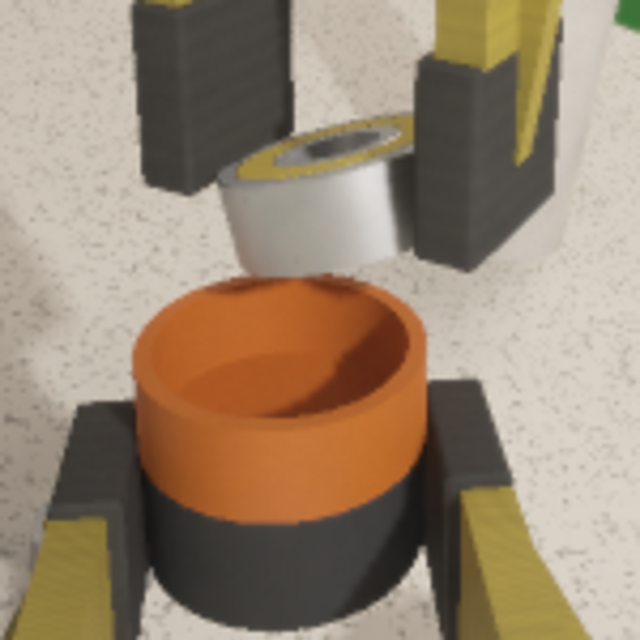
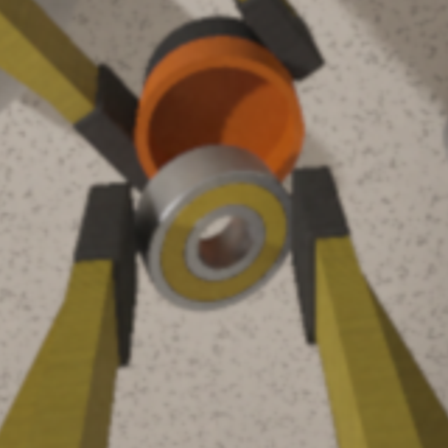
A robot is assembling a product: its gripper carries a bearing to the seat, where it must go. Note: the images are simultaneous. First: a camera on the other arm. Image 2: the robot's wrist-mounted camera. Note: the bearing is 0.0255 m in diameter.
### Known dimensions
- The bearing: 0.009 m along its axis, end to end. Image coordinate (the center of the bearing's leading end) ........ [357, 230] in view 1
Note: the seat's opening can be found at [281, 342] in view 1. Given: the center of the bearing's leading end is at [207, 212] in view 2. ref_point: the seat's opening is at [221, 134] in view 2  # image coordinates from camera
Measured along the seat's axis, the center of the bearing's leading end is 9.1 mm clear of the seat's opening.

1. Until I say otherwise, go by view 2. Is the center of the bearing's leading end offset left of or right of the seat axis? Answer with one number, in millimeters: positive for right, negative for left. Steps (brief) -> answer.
Leading end at [207, 212], seat at [221, 134]
Gap along the axis ≈ 9.1 mm
Pushed straight in, it lands at [206, 186]
Its miss has a component of 17.6 px left
Scale that way ≈ 5.65 px/mm
Offset = 17.6 / 5.65 = 3.1 mm
Final answer: -3.1
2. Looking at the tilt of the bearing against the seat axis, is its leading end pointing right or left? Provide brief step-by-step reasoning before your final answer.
Leading end at [207, 212]
10 mm back along its center line: [227, 245]
If it were straight, that would be at [207, 245]
The difference has a component of 19.4 px right
At about 6.34 px/mm, that's 19.4 / 6.34 = 3.1 mm
Its back end leans asin(3.1 / 10) = 18° that way, so its leading end points left
Final answer: left
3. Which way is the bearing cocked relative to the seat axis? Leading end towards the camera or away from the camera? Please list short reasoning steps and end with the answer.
Leading end at [207, 212]
10 mm back along its center line: [227, 245]
If it were straight, that would be at [207, 245]
The difference has a component of 3.0 px away from the camera
At about 5.5 px/mm, that's 3.0 / 5.5 = 0.5 mm
Its back end leans asin(0.5 / 10) = 3° that way, so its leading end points towards the camera
Final answer: towards
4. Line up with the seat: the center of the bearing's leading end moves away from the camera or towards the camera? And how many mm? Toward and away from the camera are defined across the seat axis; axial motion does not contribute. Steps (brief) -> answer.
View 2: leading end at [207, 212], seat at [221, 134]
View 1: leading end at [357, 230], seat at [281, 342]
Let g be the gap along the axis, d the offset away from view 2's camera, and s the offset to the right in view 2
s ≈ -3.1 mm
In view 2 it looks 12.9 mm out along the axis: 0.43 g + 0.9 d + 0.02 s = 12.9
In view 1 it looks 11.1 mm out along the axis: 0.85 g + 0.44 d + 0.3 s = 11.1
Solving: g = 8.9 mm, d = 10.2 mm
Final answer: towards, 10.2 mm
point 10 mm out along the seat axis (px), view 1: [279, 256]
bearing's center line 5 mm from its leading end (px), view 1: [346, 186]
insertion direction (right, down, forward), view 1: [-0.03, 0.93, 0.36]
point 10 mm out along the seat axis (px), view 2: [223, 160]
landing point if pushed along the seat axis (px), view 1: [358, 306]
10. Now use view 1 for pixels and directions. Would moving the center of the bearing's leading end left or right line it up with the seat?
left
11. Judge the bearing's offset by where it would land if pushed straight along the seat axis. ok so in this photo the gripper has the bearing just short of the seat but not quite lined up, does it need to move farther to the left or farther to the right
farther to the left
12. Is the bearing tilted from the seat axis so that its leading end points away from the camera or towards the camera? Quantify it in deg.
towards, 13°
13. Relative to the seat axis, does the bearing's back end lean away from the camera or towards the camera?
away
